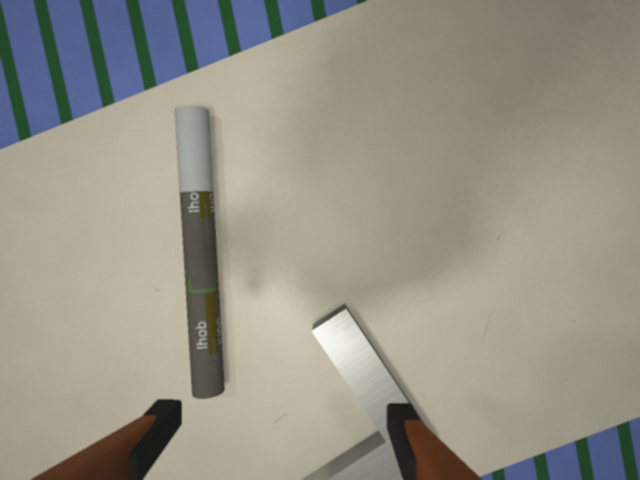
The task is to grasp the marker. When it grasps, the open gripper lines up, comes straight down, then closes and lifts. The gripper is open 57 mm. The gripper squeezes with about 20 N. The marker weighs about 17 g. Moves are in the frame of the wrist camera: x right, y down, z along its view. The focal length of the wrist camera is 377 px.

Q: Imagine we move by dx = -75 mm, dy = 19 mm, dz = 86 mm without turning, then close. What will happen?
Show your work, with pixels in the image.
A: Open fingertips: [97, 372] and [209, 374]
Their height above the table: 7 mm
Way in: a finger hits the marker at [204, 387].
Answer: A finger hits the marker on the way in.
